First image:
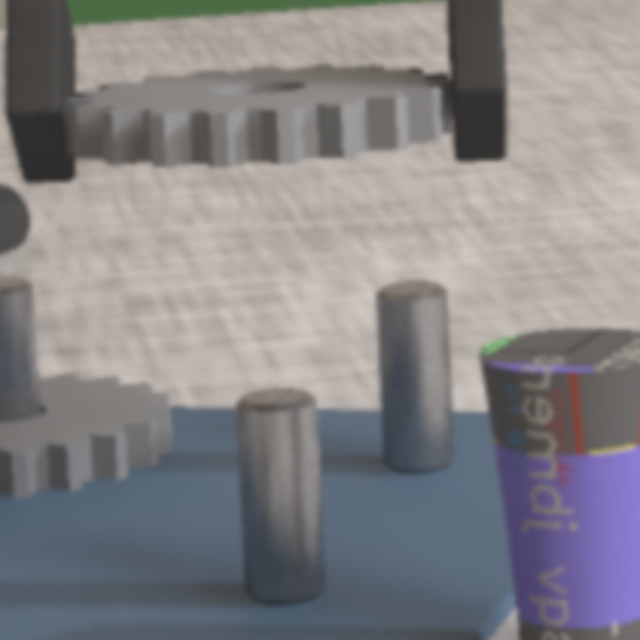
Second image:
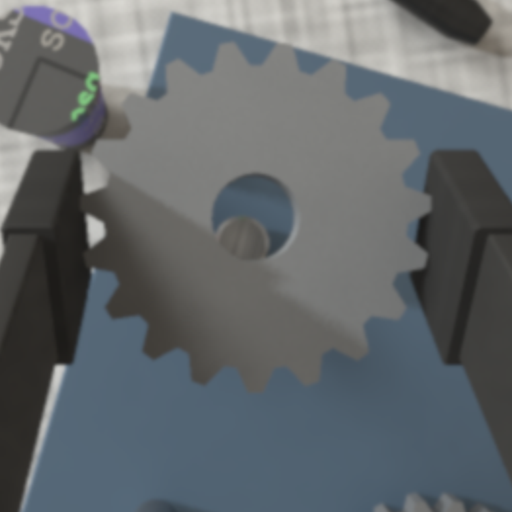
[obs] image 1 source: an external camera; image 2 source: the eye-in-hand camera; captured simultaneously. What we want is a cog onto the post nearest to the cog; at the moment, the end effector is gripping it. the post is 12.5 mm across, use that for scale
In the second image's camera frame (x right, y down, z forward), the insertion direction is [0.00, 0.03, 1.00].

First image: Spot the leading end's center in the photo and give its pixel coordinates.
(261, 139)
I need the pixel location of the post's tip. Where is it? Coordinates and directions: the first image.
(275, 395)
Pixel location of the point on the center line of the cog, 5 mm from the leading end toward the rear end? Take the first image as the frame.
(259, 106)
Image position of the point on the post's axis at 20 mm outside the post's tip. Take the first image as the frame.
(268, 266)
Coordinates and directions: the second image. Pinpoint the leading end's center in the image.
(252, 218)
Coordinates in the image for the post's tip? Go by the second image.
(241, 243)
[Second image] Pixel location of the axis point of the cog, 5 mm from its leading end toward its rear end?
(254, 217)
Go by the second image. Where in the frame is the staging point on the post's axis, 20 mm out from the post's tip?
(246, 239)
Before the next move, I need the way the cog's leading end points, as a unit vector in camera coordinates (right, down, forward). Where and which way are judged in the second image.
[0.00, -0.01, 1.00]
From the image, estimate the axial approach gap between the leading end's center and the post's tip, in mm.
40.0 mm
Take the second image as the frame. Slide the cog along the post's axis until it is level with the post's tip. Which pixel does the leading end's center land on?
(241, 230)
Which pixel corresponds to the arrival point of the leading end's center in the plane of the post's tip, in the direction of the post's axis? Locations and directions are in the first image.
(275, 400)
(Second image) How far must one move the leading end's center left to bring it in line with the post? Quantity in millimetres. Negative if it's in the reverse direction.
0.0
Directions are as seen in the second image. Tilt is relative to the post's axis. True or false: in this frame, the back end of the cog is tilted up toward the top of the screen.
False
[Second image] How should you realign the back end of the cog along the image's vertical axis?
Tilt it up
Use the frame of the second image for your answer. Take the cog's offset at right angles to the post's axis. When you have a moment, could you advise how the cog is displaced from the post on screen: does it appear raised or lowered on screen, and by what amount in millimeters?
Raised, 2.8 mm
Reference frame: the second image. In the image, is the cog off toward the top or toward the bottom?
Top
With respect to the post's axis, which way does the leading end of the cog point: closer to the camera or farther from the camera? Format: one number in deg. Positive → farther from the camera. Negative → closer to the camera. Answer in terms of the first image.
-3
